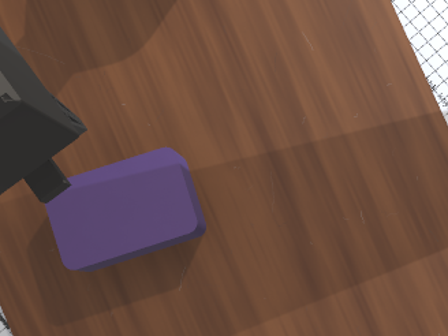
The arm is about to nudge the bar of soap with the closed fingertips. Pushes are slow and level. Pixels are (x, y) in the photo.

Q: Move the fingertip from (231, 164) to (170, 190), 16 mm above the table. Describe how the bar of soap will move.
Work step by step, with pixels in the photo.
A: In the photo, it goes mostly left.
The center of mass is at (126, 210).
The push's line passes through the center of mass.
Pushing left, through the center of mass, slides it with almost no turn.
Answer: It slides along with almost no turn.
